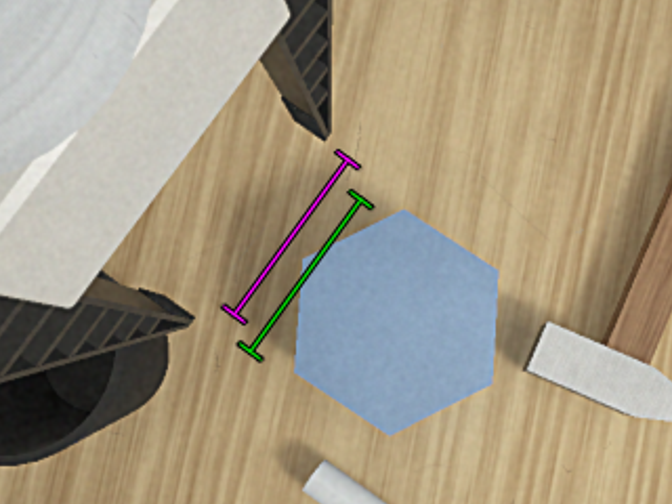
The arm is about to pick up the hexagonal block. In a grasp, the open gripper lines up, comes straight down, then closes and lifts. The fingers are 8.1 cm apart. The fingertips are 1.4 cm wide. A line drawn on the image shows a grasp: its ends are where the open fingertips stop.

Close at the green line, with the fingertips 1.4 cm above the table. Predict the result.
It slips out as the fingers close.
